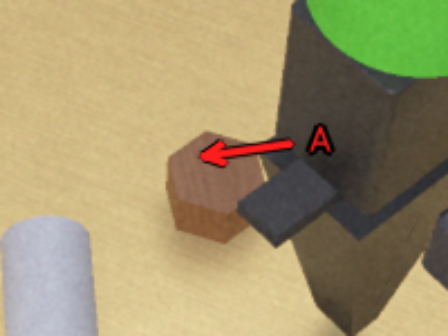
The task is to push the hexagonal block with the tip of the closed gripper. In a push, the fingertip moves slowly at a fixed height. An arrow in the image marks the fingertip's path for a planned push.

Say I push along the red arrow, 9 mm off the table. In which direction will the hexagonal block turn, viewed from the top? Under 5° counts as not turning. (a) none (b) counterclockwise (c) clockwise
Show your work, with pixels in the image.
The push goes from (289, 143) to (204, 156).
In the image, it goes mostly left.
The center of mass is at (215, 187).
The push's line passes above the center of mass.
Pushing left, above the center of mass, turns it counterclockwise.
Answer: b
